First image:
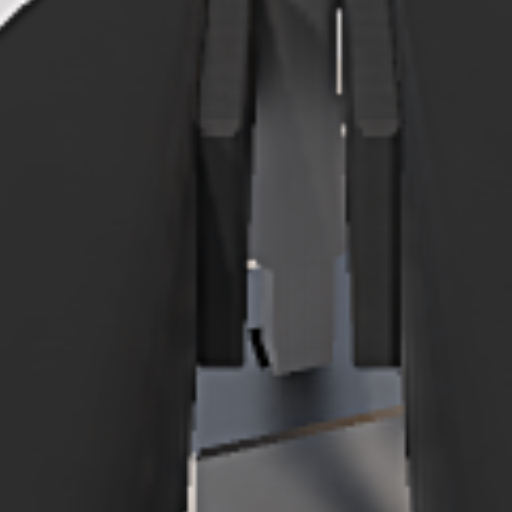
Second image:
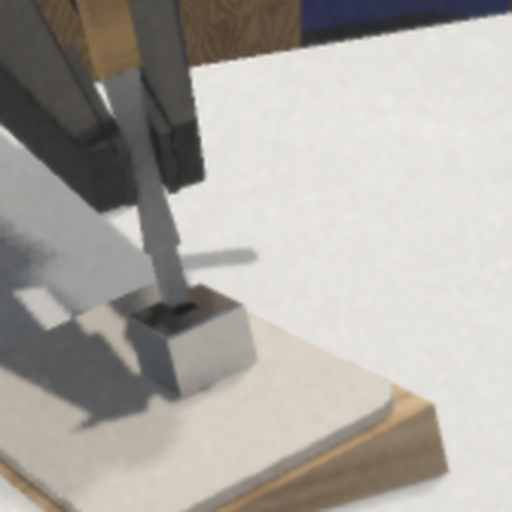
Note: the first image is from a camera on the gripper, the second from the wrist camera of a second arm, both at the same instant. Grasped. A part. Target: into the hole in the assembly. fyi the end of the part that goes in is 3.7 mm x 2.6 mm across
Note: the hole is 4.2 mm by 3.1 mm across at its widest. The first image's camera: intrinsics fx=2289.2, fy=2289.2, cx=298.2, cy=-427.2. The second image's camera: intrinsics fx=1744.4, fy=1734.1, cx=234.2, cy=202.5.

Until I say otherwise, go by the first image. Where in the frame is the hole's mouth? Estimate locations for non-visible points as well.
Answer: x=286, y=342
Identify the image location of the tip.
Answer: x=298, y=353
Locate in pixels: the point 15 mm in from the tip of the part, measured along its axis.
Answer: x=298, y=170
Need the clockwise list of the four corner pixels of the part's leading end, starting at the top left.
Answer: x=262, y=343, x=321, y=330, x=333, y=363, x=274, y=376
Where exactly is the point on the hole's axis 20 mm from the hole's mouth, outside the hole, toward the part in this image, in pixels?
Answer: x=285, y=96
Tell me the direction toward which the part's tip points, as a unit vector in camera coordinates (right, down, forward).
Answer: [0.00, 0.86, 0.50]
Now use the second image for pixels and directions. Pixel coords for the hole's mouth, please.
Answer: x=184, y=309
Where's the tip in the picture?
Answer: x=176, y=301
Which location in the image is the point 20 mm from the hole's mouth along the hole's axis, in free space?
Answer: x=156, y=195
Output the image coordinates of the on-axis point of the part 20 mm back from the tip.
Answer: x=148, y=187
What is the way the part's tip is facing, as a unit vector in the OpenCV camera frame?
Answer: [0.21, 0.91, 0.37]
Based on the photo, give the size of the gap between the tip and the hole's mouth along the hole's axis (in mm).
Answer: 1.0
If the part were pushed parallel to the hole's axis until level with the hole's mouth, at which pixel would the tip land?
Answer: x=177, y=306
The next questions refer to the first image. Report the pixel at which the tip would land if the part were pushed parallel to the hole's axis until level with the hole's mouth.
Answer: x=298, y=365
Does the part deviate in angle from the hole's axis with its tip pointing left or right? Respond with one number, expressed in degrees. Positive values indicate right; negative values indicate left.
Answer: 0
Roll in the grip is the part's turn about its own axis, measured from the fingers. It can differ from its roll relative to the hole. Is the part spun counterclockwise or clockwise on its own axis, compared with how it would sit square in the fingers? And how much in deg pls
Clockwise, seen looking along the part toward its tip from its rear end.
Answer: 16° counterclockwise
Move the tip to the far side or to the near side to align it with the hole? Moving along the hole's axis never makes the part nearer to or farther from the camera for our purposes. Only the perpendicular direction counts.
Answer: far side
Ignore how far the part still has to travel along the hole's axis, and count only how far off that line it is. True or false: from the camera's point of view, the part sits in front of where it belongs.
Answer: True
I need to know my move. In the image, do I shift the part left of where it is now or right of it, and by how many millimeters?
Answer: Left of it, 0.7 mm
